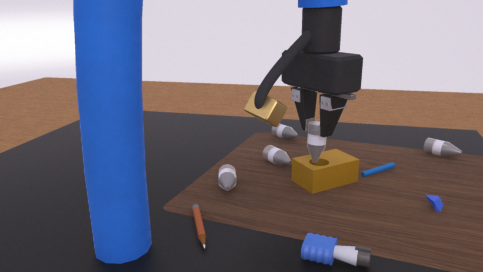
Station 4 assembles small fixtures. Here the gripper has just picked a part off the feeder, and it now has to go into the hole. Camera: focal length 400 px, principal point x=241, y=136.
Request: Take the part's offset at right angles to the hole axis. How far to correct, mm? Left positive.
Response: -5.7 mm
